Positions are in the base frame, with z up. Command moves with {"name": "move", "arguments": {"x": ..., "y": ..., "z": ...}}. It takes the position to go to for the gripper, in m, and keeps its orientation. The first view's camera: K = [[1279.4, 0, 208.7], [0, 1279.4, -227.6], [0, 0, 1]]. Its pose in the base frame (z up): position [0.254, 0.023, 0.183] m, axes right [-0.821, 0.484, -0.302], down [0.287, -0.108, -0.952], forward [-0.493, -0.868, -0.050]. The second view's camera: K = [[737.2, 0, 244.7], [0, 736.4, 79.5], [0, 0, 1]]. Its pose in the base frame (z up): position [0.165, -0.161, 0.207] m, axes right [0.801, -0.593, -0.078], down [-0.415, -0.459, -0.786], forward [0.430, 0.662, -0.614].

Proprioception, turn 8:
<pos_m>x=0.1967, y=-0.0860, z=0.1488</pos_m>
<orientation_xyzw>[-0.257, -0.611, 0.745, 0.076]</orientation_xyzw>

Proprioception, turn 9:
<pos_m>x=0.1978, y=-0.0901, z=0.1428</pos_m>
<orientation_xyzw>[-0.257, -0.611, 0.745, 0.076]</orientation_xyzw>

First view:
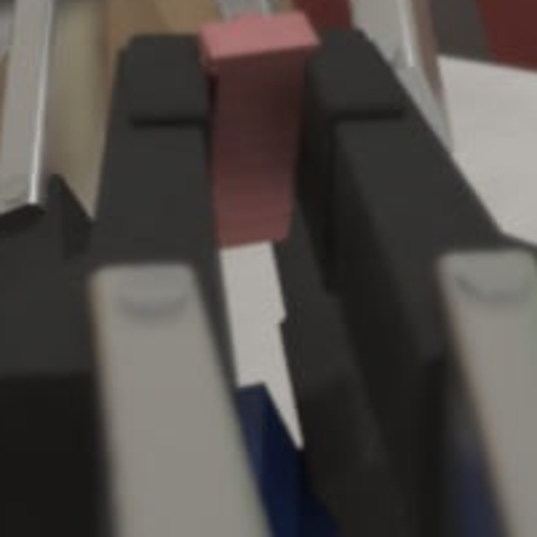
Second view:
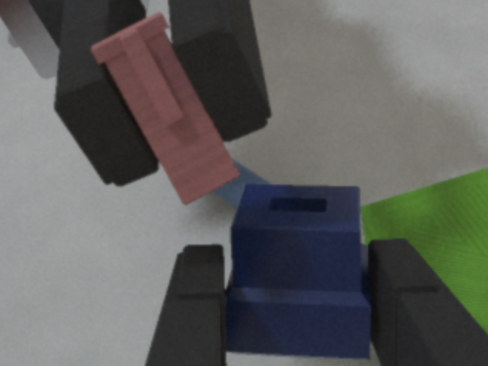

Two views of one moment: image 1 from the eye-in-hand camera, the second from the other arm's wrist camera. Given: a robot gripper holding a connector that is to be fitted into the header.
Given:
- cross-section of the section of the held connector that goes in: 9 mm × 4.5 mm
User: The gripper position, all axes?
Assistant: x=0.1978, y=-0.0901, z=0.1428
